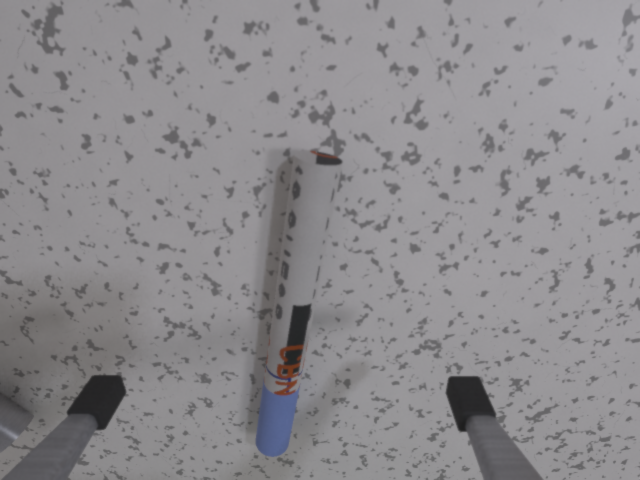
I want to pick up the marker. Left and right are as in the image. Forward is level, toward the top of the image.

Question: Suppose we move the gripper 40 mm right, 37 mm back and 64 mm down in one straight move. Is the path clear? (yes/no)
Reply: no

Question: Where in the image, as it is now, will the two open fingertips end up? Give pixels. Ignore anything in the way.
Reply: (277, 339) and (481, 339)

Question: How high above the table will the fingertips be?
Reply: -21 mm
